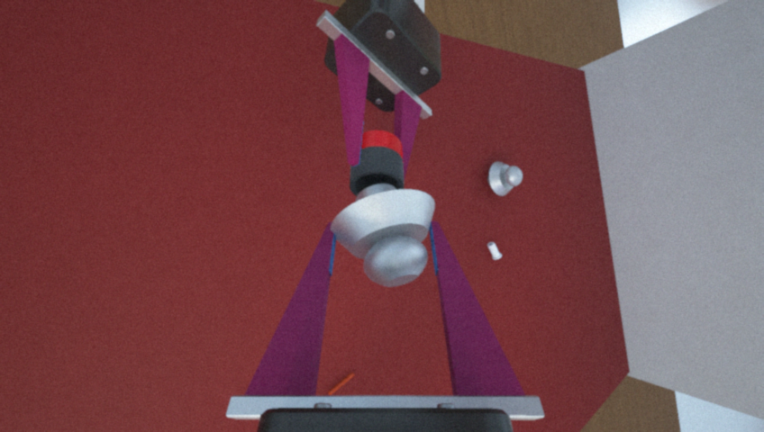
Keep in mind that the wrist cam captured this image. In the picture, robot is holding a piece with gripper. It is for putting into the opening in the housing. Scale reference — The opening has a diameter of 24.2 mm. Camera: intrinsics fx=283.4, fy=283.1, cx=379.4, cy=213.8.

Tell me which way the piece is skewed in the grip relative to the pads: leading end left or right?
Left

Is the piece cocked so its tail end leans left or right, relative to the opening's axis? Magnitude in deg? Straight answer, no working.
14 degrees right
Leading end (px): x=376, y=196
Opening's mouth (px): x=376, y=187
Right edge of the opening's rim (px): x=398, y=188
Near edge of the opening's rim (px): x=376, y=174
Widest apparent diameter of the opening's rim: 43 px
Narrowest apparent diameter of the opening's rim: 25 px
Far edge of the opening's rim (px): x=376, y=199
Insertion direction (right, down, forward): [0.00, -0.87, 0.49]
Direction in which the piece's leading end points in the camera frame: [-0.25, -0.85, 0.47]
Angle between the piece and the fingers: 19 degrees
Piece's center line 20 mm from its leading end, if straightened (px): x=376, y=228
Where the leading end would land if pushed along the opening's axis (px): x=376, y=187
